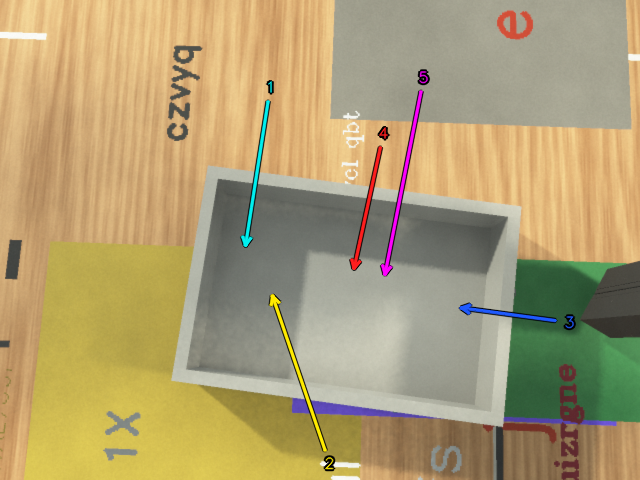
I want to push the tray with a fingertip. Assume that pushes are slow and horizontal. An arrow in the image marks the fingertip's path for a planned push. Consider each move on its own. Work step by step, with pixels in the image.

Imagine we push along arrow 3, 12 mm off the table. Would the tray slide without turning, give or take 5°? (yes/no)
Center of mass: [348, 295]
Path: [555, 320] to [461, 307]
Looking along the push, its line passes 1 mm right of the center of mass.
That leaves almost no lever to turn it.
Answer: yes

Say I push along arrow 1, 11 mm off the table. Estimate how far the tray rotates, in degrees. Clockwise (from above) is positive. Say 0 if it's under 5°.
Center of mass: [348, 295]
Path: [268, 101] to [245, 245]
Looking along the push, its line passes 37 mm right of the center of mass.
Pushing on the right turns it counterclockwise.
Answer: -25
